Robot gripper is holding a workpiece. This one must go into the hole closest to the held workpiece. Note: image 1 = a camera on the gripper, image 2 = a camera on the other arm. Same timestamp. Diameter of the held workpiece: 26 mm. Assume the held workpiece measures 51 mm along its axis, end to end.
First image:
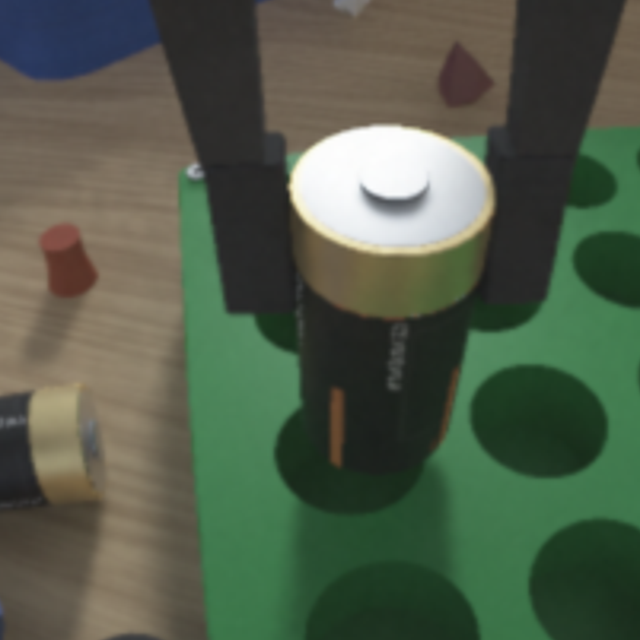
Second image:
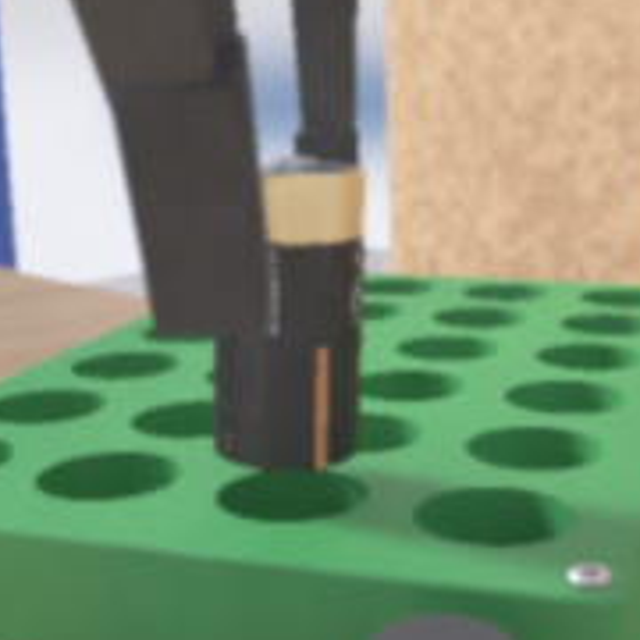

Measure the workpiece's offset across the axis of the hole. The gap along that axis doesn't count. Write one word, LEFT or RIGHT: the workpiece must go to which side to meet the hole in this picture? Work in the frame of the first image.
LEFT

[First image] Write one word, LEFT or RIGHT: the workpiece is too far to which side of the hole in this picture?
RIGHT

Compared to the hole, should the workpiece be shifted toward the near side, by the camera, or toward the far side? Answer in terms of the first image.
Toward the near side, 3.8 mm.

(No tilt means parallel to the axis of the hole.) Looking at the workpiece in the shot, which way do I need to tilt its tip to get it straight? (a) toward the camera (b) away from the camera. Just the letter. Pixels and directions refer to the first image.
a

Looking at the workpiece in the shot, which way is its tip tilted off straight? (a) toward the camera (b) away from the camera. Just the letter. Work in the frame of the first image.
b
